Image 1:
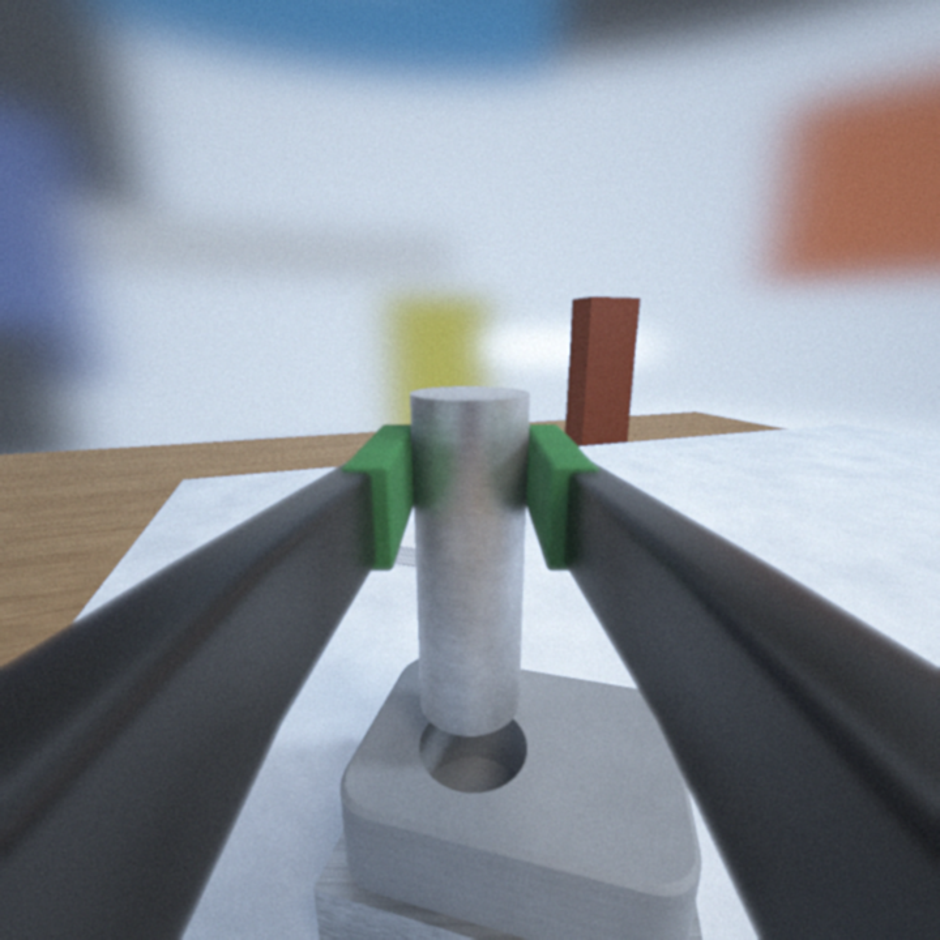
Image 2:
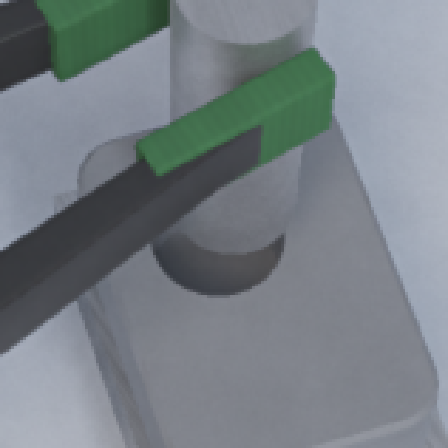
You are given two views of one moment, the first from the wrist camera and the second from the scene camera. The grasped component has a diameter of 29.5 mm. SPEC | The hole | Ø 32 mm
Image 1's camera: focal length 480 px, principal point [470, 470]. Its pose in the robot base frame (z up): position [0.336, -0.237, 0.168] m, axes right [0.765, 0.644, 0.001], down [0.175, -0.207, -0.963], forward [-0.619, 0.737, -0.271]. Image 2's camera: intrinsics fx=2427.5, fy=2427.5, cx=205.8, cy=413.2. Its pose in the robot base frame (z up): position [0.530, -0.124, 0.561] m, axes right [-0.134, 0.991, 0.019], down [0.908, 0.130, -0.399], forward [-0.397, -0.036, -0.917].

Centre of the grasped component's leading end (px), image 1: [470, 696]
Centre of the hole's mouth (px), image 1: [473, 743]
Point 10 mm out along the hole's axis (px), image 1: [473, 715]
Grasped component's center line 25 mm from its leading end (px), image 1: [470, 622]
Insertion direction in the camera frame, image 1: [0.00, 0.96, 0.27]
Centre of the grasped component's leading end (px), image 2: [232, 197]
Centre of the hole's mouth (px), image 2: [217, 235]
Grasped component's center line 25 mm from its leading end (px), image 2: [235, 143]
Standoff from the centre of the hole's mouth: 13.0 mm
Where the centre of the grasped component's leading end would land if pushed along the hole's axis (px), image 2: [231, 224]
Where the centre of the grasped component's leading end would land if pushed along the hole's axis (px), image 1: [470, 731]
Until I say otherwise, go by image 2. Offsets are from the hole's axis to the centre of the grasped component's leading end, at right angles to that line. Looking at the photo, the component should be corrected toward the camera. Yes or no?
Yes
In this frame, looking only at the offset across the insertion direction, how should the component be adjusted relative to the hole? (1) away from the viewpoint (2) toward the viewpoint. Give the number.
2
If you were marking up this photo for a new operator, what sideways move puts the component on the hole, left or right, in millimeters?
Left, 3.0 mm
